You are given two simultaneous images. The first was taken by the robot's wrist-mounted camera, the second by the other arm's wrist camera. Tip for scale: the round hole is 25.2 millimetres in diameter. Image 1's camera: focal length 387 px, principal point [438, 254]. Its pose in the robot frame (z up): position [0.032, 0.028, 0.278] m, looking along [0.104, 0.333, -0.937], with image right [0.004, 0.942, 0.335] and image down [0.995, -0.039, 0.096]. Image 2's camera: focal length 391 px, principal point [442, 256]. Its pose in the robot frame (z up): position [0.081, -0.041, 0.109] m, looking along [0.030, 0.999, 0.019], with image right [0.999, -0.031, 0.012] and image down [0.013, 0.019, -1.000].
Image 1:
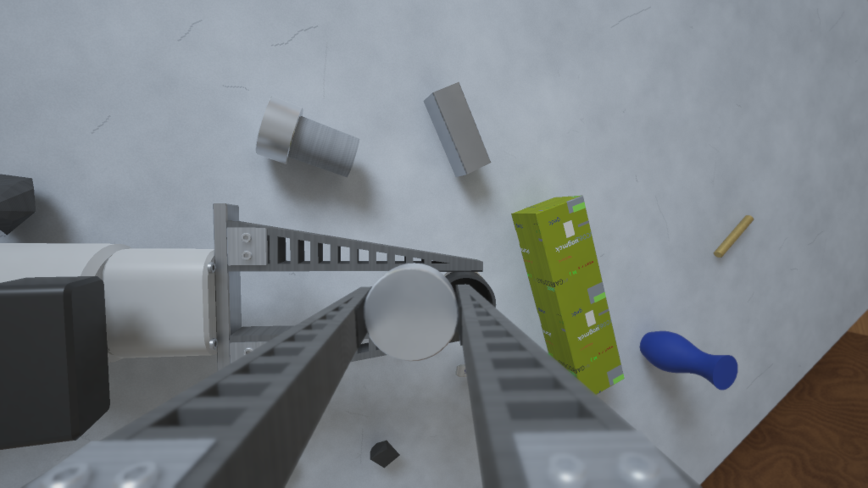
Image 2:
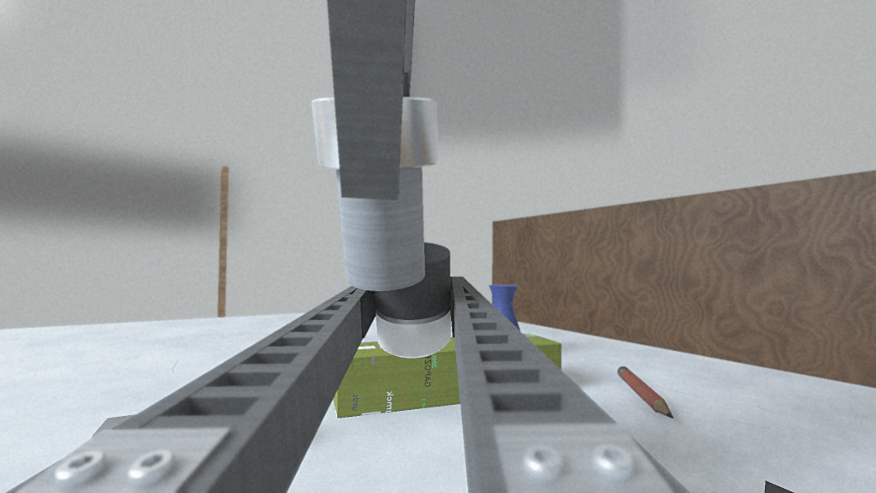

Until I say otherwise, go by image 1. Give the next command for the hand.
Move the held shaft 22.1 mm right and 6.4 mm toward the bottom of the picture. Then push it straight in.
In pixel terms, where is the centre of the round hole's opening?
[466, 304]
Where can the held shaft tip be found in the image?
[419, 290]
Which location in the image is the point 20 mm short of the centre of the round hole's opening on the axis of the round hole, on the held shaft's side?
[469, 314]
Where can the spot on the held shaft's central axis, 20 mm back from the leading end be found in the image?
[416, 298]
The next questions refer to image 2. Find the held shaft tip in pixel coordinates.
[386, 275]
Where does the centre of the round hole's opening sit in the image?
[411, 253]
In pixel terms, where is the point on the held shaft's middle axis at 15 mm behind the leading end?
[383, 227]
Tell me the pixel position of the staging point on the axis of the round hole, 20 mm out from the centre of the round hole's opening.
[409, 197]
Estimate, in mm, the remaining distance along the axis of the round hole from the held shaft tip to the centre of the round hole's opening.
0.3 mm
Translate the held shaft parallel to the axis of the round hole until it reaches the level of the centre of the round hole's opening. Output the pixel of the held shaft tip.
[386, 275]
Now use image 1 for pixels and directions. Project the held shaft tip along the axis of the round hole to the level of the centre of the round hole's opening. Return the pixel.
[419, 290]
